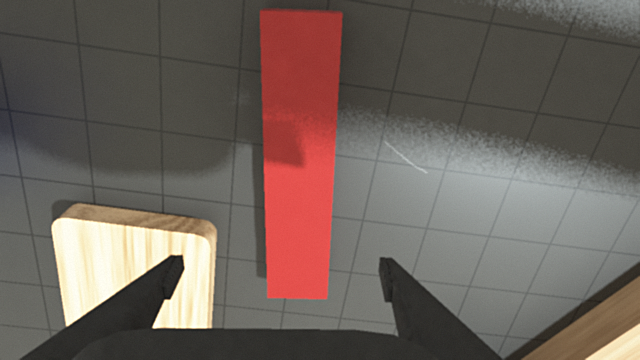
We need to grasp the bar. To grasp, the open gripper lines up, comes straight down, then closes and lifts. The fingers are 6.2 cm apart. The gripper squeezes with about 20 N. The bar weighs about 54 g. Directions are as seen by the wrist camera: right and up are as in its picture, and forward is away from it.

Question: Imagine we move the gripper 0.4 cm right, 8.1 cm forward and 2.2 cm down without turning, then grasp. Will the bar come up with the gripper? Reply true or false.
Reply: true

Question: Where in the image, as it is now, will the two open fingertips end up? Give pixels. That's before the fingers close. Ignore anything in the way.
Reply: [243, 273] and [363, 275]

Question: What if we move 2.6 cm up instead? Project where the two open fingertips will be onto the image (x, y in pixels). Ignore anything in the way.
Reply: [184, 180] and [378, 183]

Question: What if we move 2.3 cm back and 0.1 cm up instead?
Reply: [154, 273] and [391, 276]

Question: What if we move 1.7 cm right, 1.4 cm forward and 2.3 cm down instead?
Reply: [246, 317] and [421, 319]

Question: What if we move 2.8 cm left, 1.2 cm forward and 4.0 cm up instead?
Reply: [116, 140] and [294, 143]
